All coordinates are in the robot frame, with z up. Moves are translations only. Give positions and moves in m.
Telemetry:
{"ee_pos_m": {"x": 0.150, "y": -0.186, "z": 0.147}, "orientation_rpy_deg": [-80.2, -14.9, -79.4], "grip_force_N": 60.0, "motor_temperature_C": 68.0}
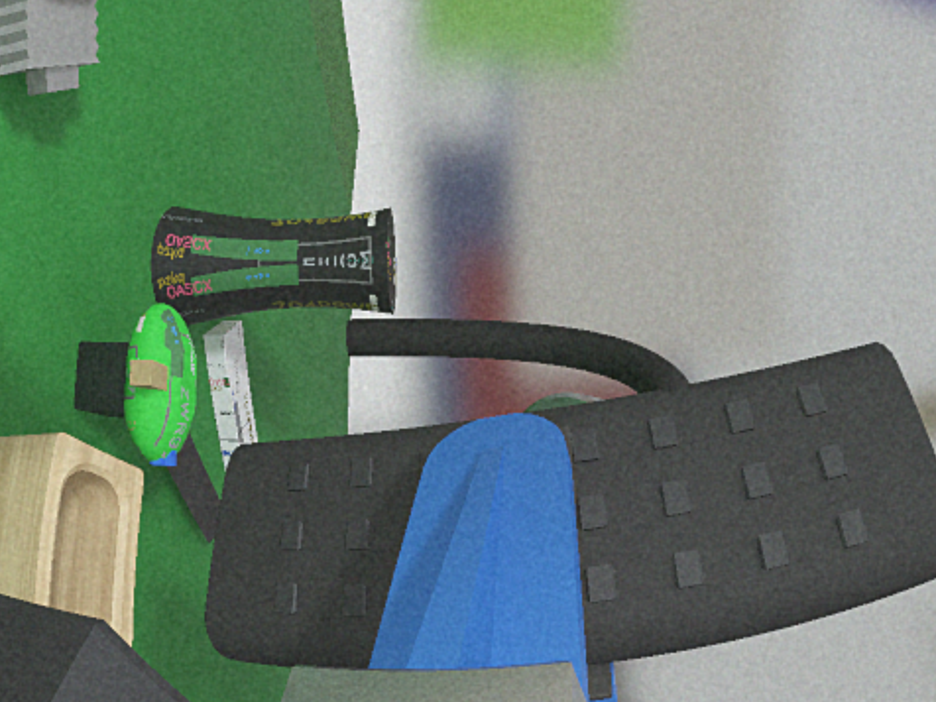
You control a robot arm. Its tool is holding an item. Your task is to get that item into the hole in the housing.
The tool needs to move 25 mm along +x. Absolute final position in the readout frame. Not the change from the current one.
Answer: {"x": 0.175, "y": -0.186, "z": 0.147}
